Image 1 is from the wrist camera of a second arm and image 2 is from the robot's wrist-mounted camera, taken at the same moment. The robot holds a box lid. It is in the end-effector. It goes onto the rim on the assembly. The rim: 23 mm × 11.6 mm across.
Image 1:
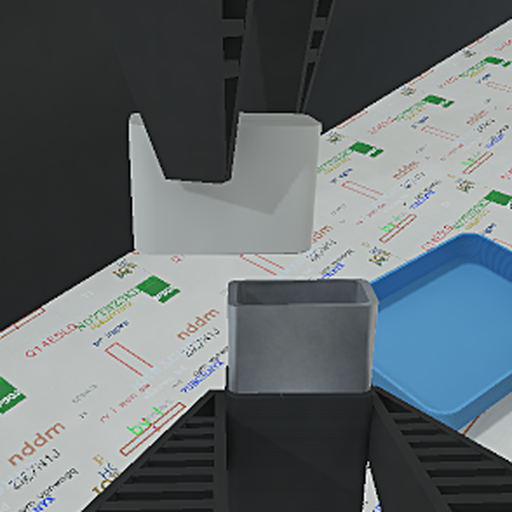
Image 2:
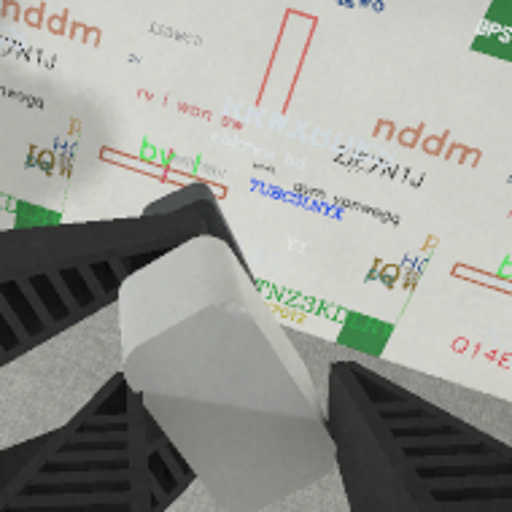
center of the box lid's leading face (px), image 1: [221, 240]
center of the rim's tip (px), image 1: [300, 291]
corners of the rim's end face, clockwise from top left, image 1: [228, 280], [367, 278], [380, 305], [227, 306]
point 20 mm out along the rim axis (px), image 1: [305, 161]
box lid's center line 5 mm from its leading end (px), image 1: [222, 208]
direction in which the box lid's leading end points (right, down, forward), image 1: [-0.01, 0.89, 0.46]
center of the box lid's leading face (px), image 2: [215, 337]
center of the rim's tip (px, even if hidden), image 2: [230, 389]
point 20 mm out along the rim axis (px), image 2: [248, 471]
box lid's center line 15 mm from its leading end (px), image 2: [230, 400]
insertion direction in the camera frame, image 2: [0.00, -0.47, 0.88]
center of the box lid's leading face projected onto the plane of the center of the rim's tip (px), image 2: [209, 310]
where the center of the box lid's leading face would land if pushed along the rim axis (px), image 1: [222, 287]
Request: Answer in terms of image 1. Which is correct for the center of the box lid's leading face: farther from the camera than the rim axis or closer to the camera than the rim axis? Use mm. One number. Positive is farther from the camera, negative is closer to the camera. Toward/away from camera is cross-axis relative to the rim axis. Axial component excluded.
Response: 2.1
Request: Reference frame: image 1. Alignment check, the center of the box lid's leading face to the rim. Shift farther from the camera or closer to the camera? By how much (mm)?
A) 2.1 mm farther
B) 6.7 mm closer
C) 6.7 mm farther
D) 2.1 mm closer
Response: D
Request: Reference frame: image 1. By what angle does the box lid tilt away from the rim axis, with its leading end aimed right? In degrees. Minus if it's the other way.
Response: -2
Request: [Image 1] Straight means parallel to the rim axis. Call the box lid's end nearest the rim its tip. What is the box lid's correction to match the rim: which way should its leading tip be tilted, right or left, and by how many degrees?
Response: Right, 2 degrees
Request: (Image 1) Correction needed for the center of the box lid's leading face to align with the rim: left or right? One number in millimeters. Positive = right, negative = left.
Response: 12.5
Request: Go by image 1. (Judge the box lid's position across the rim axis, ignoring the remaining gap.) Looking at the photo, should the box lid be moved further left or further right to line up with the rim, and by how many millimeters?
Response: Further right, 12.5 mm
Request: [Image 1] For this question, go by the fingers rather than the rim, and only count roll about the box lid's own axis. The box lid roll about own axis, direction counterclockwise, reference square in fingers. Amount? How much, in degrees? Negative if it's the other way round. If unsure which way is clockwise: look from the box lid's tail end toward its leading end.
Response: 30
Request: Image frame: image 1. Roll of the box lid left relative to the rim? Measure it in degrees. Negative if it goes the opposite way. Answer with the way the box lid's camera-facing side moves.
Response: -6
